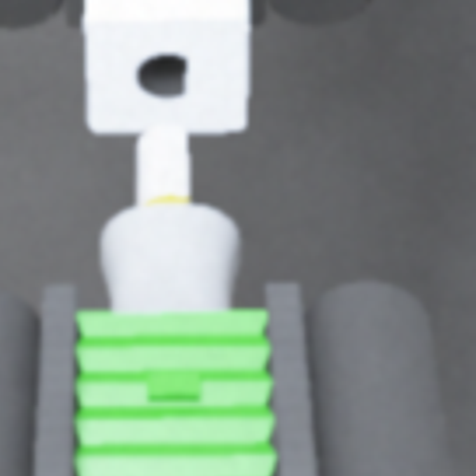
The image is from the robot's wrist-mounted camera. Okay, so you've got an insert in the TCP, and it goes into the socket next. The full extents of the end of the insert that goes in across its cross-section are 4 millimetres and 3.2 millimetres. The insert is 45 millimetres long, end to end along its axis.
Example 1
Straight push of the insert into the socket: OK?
Yes. It's lined up and straight, so guide it straight in.
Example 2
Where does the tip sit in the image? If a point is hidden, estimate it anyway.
(168, 144)
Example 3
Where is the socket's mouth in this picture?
(167, 75)
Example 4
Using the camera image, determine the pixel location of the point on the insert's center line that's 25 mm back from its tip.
(173, 447)
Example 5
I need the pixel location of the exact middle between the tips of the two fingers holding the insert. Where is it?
(172, 384)
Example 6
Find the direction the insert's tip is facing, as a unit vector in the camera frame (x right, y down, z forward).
[-0.01, -0.71, 0.71]
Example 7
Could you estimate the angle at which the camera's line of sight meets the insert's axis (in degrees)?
46.2°
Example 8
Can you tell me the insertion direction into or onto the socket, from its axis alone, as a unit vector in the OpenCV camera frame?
[-0.01, -0.71, 0.71]
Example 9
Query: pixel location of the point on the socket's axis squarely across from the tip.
(168, 144)
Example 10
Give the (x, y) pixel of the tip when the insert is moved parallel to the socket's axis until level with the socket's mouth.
(167, 75)
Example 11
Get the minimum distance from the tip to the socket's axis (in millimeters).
0.0 mm
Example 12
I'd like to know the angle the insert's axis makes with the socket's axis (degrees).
0.0°
